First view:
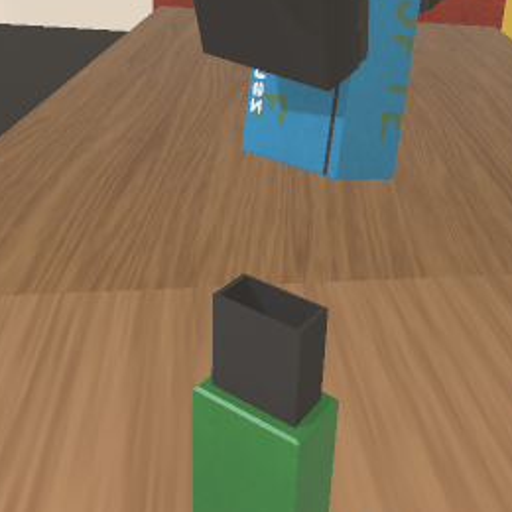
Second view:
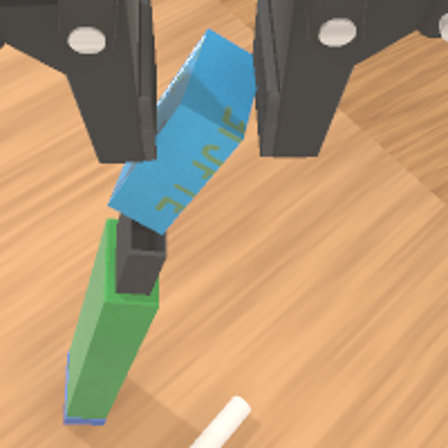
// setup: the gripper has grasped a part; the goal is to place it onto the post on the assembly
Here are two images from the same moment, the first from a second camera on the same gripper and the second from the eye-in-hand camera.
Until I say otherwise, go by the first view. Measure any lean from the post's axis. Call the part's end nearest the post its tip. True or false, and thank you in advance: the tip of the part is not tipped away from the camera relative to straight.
True
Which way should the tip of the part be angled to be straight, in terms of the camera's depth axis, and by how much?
Away from the camera, 14°
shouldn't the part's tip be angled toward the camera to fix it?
no
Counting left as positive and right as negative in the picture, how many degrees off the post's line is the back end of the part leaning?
-5°
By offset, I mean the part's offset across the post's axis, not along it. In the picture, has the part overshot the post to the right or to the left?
It has overshot to the right.
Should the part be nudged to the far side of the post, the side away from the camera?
Yes
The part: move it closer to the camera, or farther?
Farther
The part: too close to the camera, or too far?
Too close
